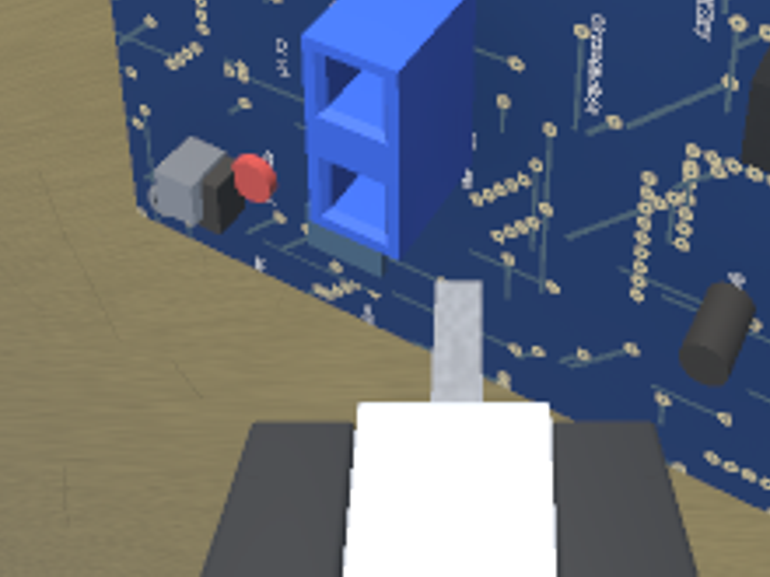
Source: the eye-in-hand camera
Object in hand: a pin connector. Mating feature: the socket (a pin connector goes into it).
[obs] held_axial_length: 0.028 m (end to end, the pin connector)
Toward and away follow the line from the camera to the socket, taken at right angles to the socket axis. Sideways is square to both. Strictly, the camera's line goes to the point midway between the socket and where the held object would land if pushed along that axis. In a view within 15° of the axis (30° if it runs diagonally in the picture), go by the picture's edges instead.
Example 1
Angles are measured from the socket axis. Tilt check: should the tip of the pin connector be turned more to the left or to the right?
right

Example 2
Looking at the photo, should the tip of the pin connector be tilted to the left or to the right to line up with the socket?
To the right.

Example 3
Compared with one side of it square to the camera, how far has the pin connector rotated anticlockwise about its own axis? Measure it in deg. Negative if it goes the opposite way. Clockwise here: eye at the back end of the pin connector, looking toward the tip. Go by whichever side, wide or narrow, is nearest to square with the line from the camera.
1
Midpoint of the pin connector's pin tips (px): (459, 343)
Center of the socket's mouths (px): (351, 150)
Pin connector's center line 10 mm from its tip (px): (457, 465)
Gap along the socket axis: 7.4 mm
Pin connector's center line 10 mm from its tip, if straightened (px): (395, 442)
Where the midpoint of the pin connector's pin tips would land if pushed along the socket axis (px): (501, 278)
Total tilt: 28°
